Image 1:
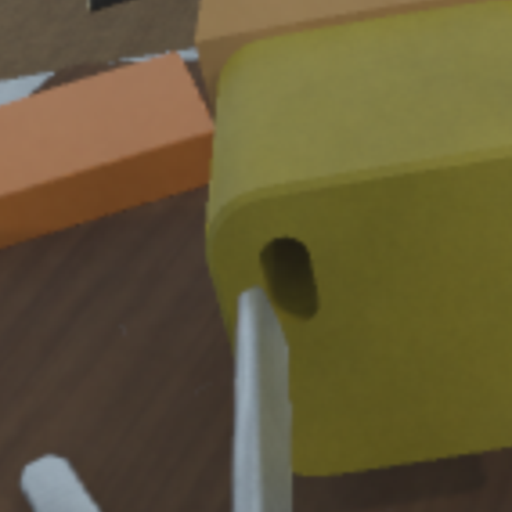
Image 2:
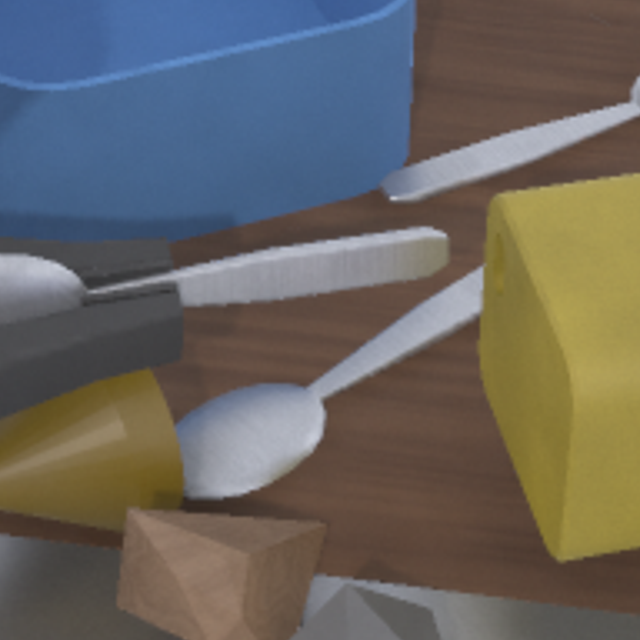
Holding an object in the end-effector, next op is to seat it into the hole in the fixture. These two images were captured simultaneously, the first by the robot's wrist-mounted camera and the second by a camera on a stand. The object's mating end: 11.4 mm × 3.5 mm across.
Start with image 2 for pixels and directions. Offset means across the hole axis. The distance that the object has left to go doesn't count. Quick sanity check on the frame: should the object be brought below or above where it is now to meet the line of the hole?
Below
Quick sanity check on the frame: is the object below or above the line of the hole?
Above
